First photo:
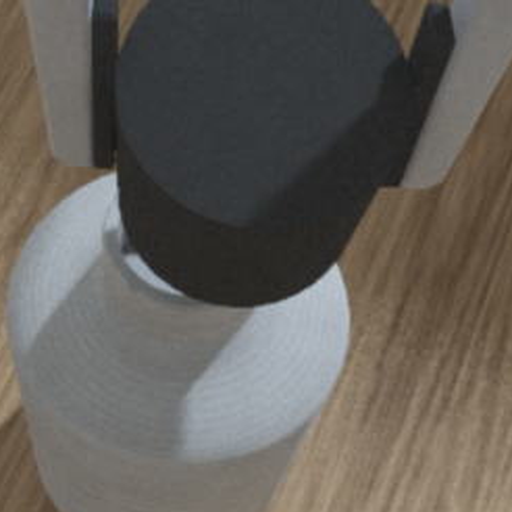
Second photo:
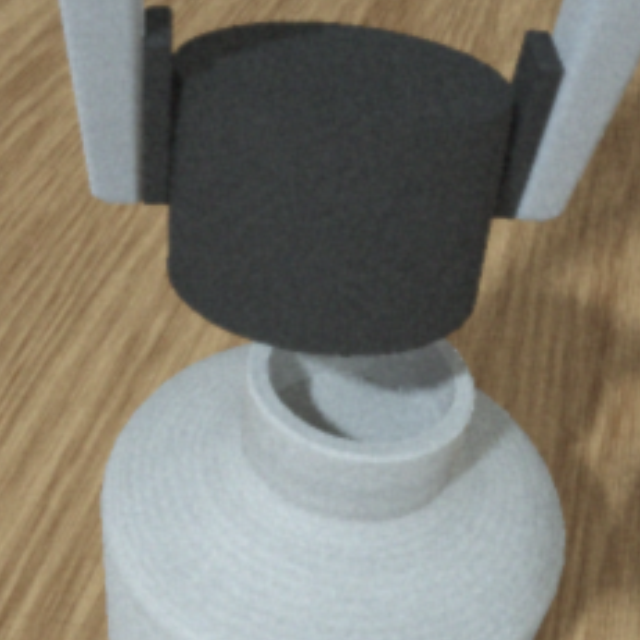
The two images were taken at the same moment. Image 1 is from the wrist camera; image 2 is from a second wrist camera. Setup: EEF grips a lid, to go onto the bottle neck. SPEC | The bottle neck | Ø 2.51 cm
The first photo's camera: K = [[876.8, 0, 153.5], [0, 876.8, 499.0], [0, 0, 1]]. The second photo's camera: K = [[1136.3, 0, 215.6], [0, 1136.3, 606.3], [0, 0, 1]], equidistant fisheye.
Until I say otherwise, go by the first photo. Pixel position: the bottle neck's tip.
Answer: (189,232)

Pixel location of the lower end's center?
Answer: (237,193)

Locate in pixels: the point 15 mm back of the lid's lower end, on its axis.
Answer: (254,128)

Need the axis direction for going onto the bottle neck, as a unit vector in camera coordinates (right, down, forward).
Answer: [-0.04, 0.32, 0.95]

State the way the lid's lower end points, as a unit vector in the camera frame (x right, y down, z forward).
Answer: [-0.03, 0.15, 0.99]

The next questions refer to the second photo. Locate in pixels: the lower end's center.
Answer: (322,275)

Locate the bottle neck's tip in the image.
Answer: (362,373)

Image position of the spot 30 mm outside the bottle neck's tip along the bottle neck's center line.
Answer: (405,137)

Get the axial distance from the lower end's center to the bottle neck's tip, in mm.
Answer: 11.8

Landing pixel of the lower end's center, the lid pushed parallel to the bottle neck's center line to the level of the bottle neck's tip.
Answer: (310,359)

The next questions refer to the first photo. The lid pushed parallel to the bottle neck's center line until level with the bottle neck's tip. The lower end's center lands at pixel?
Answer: (226,246)

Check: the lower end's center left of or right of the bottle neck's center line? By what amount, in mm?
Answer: 5.7 mm right

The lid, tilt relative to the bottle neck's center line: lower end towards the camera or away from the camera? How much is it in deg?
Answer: 10° away

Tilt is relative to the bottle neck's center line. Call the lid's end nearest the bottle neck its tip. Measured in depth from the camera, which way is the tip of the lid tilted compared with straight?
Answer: Away from the camera

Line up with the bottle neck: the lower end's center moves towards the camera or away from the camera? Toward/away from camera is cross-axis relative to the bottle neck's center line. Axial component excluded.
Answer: away

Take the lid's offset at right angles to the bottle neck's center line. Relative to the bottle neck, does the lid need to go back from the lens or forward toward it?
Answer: Back from the lens, 1.3 mm.
